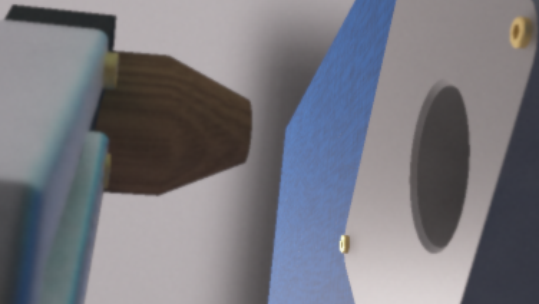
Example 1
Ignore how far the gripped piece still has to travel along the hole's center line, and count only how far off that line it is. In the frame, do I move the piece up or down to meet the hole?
down
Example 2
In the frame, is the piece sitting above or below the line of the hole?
Above
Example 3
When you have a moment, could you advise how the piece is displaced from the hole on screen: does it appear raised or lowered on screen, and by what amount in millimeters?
Raised, 3 mm
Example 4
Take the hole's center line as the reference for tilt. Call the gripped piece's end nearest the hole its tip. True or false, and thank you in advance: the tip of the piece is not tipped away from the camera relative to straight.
False
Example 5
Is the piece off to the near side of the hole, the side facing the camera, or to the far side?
near
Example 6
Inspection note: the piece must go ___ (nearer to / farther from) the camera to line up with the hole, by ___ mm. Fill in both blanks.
Farther from, 4 mm
